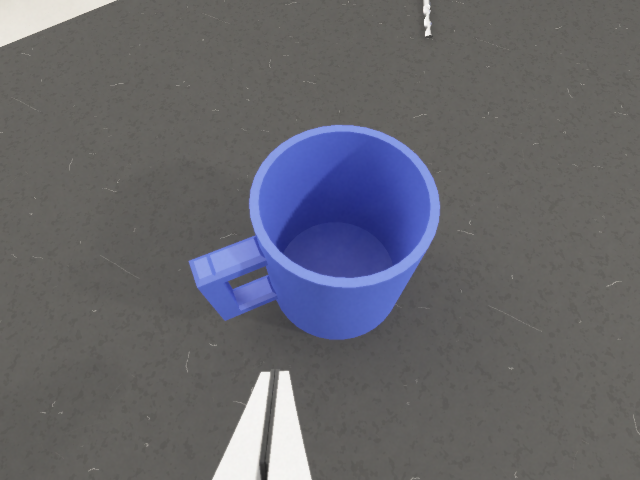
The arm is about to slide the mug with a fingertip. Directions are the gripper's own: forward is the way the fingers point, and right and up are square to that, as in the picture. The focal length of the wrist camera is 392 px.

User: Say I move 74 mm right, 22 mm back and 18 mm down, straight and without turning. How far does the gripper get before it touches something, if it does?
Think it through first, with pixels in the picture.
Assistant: Path of the gripper's tip: [276, 384] to [523, 476]
Height above the table: 75 mm to 75 mm
Nothing is in the way.
Answer: All the way
